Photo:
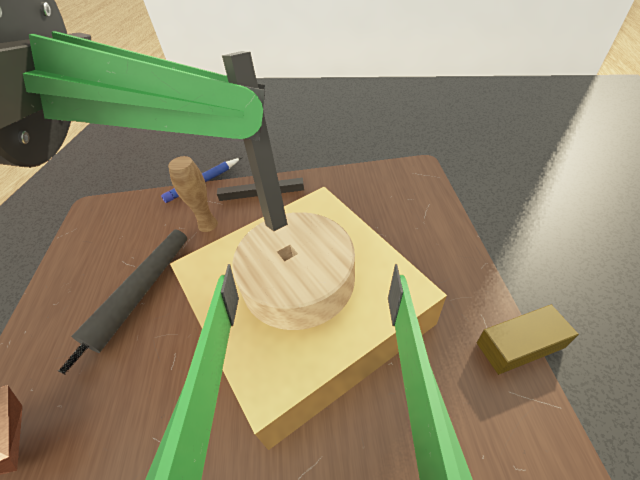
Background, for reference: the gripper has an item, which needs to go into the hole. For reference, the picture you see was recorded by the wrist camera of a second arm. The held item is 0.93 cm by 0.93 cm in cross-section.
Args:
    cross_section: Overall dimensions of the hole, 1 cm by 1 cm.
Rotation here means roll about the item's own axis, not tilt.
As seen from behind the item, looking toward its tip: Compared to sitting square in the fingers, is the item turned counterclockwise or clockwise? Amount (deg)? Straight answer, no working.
counterclockwise, 29°
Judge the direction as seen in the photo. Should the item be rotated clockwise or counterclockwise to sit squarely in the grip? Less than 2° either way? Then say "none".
clockwise
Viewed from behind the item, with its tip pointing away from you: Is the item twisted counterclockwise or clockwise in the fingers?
counterclockwise
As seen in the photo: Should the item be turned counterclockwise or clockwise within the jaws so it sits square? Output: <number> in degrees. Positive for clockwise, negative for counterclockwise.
+29
